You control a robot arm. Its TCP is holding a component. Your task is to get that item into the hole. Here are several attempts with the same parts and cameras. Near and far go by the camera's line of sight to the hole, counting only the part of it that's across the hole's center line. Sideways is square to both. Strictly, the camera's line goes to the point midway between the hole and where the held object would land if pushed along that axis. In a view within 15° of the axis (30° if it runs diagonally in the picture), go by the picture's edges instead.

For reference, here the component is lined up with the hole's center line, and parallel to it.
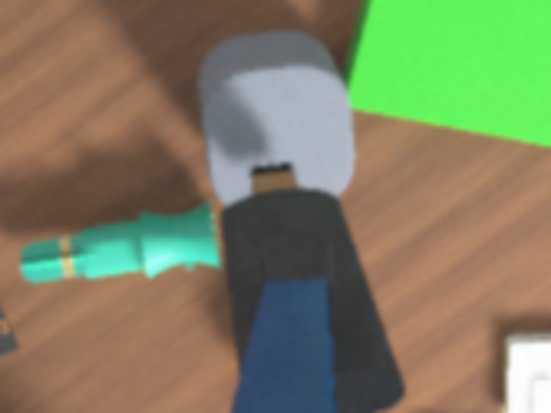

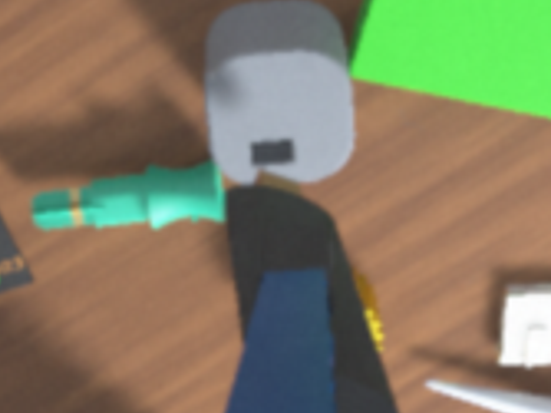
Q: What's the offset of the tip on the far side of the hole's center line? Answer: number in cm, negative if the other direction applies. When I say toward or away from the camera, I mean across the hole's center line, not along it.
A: +0.18
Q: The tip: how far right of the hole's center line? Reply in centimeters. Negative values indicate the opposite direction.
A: 0.00
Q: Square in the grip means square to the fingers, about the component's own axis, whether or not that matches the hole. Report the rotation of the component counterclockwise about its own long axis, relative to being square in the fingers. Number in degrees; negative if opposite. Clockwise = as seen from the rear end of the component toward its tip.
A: -26
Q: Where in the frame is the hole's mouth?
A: (272, 152)
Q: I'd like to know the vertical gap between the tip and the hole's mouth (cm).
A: 1.08 cm

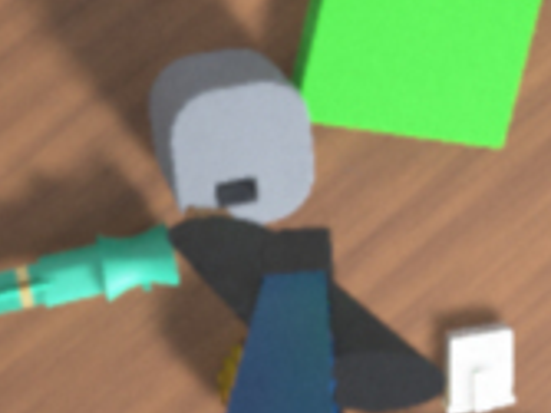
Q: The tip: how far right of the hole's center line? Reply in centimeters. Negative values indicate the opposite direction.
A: -0.88
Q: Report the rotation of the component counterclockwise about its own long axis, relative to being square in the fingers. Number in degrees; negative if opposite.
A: -19
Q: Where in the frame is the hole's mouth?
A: (236, 192)
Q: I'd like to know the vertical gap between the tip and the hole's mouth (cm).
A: 1.11 cm

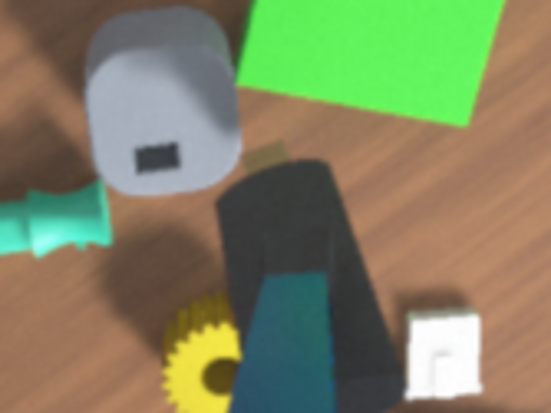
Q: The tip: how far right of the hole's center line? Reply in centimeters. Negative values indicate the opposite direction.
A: +2.27
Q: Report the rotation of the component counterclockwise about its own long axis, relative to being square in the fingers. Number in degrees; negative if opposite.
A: +14
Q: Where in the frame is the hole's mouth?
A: (156, 158)
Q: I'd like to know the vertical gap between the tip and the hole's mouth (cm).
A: 0.46 cm

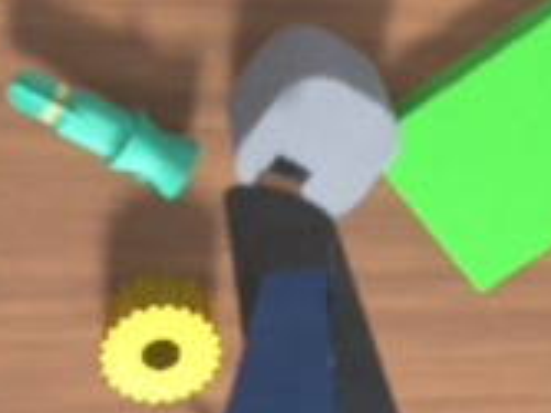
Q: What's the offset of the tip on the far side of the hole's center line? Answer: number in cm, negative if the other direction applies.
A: -0.35
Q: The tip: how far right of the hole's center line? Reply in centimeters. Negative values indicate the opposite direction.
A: -0.37
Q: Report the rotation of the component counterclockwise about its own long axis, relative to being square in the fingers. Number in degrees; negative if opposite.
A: -27
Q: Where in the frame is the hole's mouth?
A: (288, 172)
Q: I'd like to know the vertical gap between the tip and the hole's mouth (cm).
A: 0.95 cm

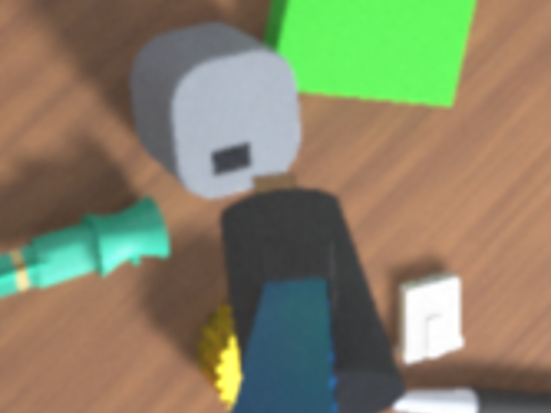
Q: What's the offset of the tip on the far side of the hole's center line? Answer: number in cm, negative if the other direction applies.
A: -0.17
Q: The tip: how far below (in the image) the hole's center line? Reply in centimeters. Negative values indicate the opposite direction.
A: -0.11
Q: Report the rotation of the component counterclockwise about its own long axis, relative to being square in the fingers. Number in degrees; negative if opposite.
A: 0
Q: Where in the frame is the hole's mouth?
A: (231, 159)
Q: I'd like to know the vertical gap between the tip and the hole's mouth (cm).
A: 2.33 cm

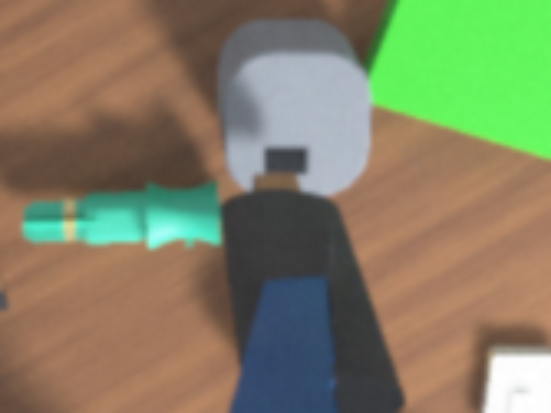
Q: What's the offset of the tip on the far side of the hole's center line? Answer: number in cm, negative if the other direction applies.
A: +0.20
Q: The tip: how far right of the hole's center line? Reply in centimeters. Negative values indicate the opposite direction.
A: -0.38
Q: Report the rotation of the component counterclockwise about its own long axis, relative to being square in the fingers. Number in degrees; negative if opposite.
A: -10
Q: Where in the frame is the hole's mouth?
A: (286, 160)
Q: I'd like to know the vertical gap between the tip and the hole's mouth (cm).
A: 0.68 cm
